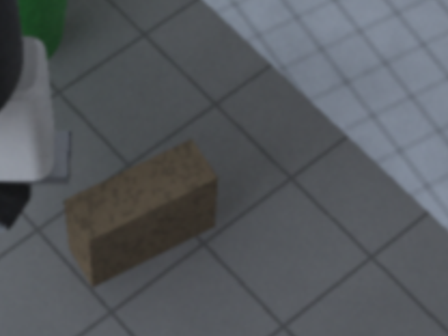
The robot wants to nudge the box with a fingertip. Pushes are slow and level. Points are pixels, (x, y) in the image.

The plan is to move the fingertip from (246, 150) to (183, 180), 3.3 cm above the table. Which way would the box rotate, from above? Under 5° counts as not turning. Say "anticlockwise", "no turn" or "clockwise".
no turn
